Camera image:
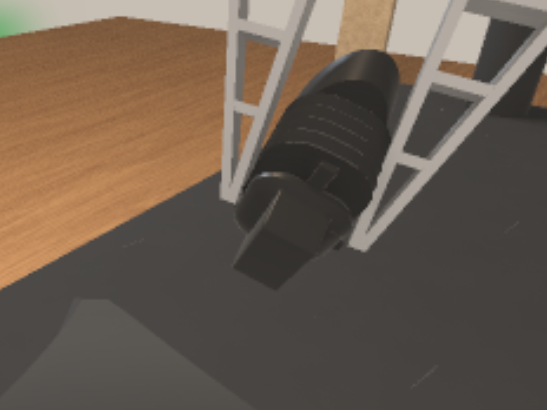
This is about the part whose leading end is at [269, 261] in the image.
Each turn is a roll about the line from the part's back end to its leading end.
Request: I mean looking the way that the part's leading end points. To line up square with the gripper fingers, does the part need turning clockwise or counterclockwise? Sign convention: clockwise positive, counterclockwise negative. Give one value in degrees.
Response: +13.0
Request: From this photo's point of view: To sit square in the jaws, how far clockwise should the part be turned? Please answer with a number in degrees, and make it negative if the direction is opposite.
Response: -13.0
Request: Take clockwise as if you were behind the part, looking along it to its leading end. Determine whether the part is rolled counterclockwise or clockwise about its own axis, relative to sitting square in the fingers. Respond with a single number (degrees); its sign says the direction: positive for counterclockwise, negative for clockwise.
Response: +13.0
